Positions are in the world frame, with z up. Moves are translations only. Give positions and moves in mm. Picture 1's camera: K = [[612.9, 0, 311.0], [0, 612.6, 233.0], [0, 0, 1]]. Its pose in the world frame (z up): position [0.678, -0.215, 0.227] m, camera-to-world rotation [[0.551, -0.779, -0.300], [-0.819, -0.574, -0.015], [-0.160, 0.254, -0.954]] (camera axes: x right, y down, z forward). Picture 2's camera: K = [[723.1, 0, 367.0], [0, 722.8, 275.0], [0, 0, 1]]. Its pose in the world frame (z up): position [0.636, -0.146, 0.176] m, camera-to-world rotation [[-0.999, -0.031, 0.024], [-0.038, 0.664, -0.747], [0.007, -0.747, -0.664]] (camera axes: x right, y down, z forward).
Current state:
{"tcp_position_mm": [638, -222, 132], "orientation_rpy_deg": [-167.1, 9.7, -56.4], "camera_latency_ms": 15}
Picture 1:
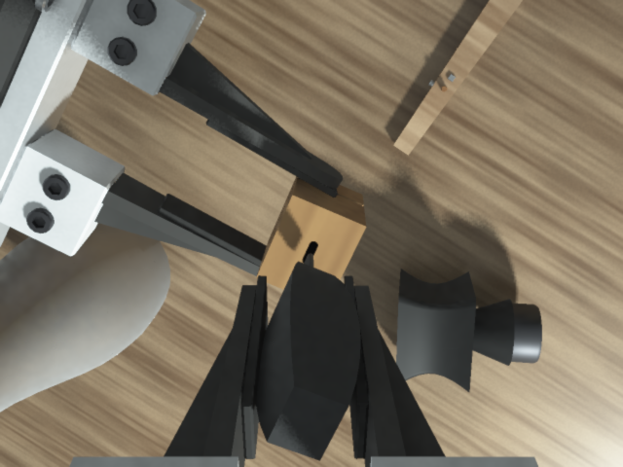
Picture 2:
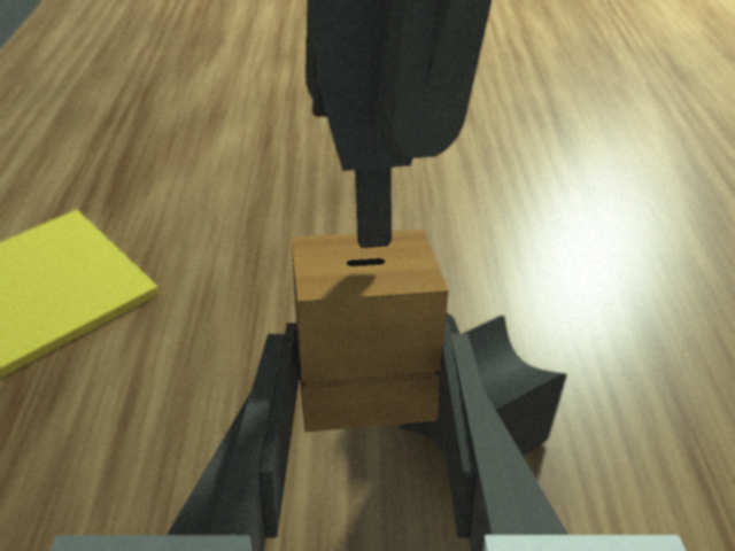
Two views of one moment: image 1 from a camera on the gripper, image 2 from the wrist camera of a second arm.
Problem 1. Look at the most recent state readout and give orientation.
[-167.1, 9.7, -56.4]
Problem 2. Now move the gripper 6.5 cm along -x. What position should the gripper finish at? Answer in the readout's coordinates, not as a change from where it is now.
[573, -222, 132]
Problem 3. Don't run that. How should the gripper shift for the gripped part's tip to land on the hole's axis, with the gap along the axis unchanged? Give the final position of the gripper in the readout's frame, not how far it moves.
[639, -222, 132]
